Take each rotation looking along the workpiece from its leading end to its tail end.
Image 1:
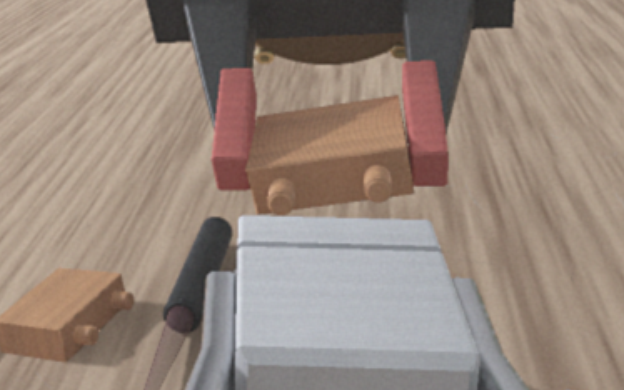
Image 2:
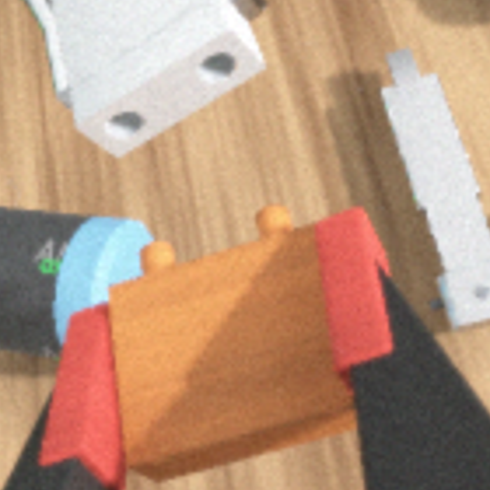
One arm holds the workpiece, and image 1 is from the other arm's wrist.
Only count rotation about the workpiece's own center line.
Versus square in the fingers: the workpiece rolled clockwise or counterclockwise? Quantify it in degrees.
7 degrees counterclockwise
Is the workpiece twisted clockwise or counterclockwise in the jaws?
counterclockwise
